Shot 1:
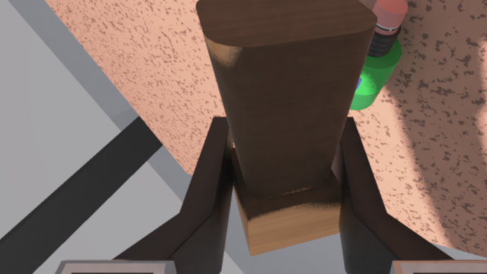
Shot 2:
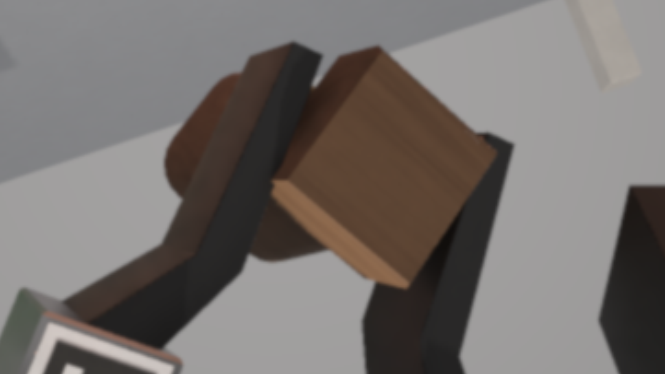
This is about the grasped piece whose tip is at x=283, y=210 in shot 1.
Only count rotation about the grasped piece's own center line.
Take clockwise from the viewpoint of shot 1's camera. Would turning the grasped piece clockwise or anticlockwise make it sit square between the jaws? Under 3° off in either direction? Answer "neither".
clockwise
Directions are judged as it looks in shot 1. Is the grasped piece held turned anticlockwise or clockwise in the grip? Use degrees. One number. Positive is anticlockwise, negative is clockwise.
17
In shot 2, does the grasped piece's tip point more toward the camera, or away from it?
toward
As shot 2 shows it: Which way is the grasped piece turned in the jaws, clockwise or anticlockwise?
clockwise
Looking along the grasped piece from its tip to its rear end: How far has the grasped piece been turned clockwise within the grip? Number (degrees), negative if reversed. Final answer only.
17
